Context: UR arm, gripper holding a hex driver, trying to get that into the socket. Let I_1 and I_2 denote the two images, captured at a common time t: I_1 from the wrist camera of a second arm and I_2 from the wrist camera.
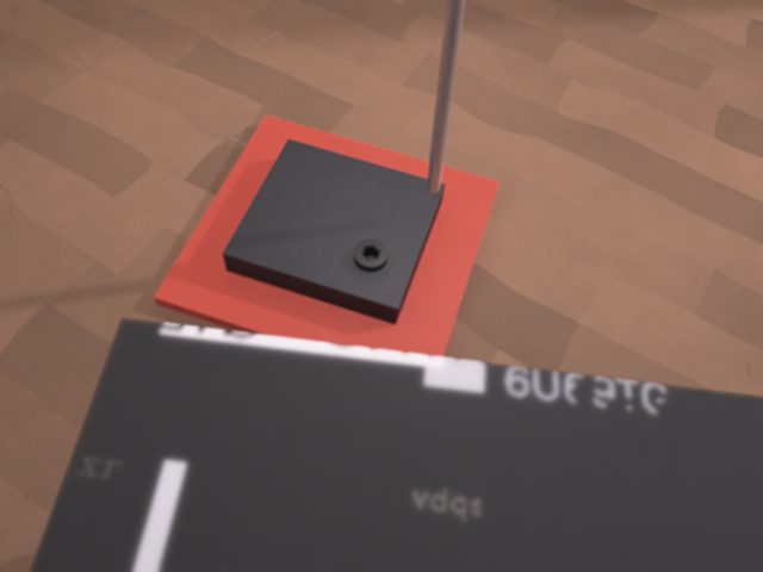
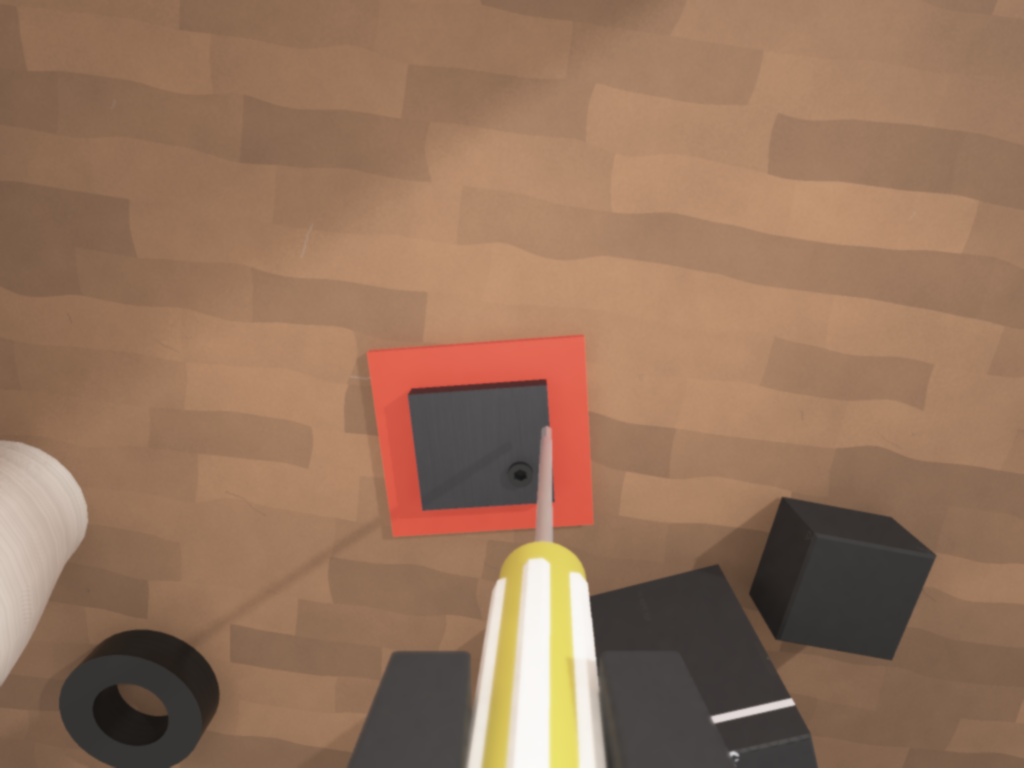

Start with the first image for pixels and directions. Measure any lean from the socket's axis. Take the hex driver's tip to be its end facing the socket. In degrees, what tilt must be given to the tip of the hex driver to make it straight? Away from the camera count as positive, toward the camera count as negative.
+3°

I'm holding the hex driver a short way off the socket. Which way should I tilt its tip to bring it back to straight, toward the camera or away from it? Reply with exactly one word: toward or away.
away

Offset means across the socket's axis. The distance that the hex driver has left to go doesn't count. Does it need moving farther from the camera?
No.

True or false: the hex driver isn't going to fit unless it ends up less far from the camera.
True

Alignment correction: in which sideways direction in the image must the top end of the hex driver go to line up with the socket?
Right

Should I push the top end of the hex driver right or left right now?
Right

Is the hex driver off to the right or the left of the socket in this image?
The right
